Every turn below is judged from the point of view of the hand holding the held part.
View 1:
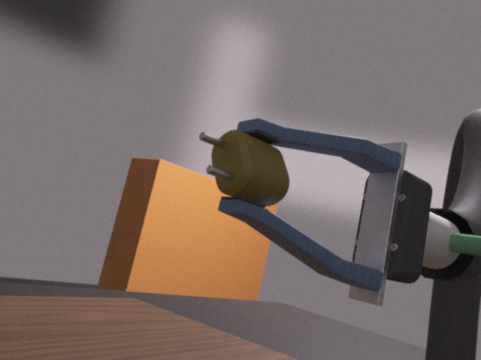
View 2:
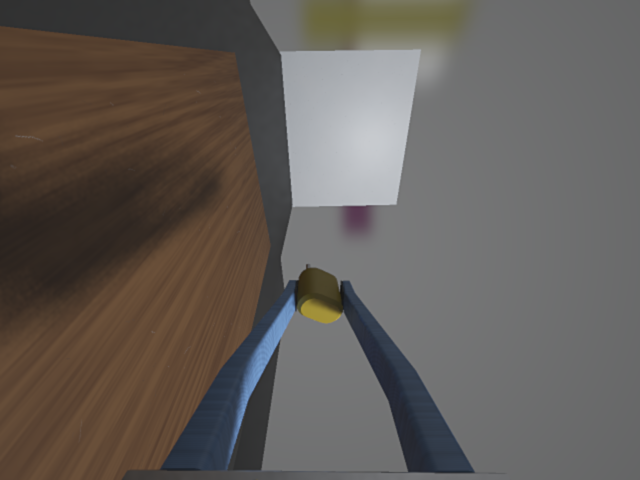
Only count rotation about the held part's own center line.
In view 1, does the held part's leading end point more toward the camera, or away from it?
toward

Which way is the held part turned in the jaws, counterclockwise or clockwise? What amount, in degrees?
30° clockwise

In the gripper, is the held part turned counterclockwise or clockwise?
clockwise
